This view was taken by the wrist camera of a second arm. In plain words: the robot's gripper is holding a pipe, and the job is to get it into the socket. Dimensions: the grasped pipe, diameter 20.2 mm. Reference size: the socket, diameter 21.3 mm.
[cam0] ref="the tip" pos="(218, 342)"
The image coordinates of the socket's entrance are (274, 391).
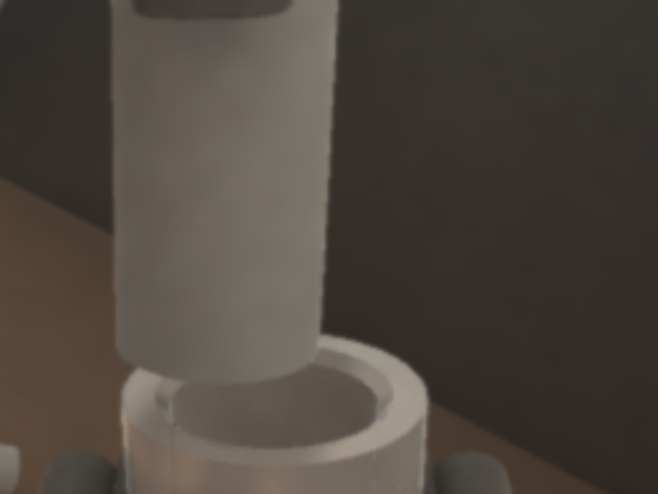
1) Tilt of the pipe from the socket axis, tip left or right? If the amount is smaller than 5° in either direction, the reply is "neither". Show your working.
Tip at (218, 342)
20 mm back along its center line: (222, 144)
If it were straight, that would be at (213, 146)
The difference has a component of 8.3 px right
At about 10.71 px/mm, that's 8.3 / 10.71 = 0.8 mm
Its back end leans asin(0.8 / 20) = 2° that way, so its tip points left
=> neither
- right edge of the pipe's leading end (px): (319, 345)
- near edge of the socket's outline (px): (277, 441)
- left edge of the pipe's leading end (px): (116, 340)
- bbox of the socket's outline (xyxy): [168, 349, 380, 441]
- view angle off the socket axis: 64°
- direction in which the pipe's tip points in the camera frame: [-0.04, 0.92, 0.39]

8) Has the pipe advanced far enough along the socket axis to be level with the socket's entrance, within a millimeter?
no
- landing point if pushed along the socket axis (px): (219, 388)
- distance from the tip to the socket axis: 5.7 mm
